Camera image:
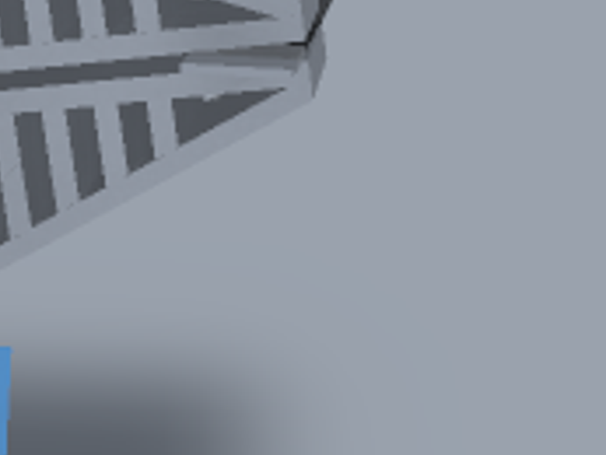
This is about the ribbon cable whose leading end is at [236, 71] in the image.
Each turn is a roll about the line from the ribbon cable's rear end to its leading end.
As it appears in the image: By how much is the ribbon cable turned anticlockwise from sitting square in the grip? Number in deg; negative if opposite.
-8

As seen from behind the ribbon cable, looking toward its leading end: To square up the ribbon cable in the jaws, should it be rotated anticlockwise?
no

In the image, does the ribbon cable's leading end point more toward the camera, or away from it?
toward
